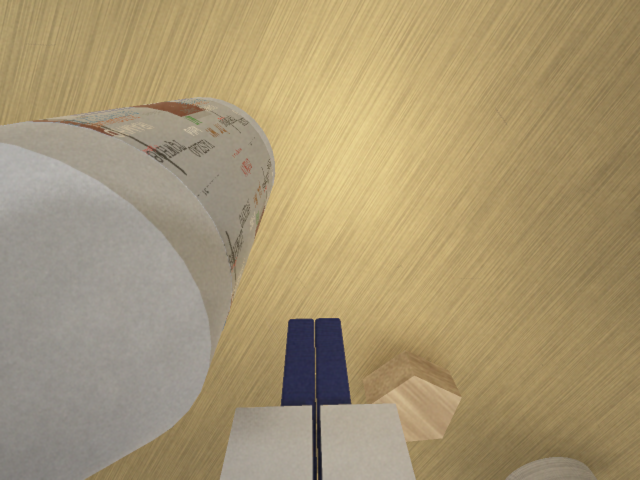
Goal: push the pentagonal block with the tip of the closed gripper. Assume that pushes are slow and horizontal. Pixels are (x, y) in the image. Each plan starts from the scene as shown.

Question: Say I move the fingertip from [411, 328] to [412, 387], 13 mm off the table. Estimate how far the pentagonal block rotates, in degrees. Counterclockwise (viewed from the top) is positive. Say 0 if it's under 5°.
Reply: 0

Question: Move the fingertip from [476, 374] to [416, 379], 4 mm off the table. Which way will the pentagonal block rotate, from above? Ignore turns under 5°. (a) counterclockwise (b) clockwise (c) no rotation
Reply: a

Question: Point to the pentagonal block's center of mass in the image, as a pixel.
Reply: [410, 398]

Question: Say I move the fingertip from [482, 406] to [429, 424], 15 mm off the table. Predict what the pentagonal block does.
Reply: It slides, and turns clockwise by about 20° (seen from above).

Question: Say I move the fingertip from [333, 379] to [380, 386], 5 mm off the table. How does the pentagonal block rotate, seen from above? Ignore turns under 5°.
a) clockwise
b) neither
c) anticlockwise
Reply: b
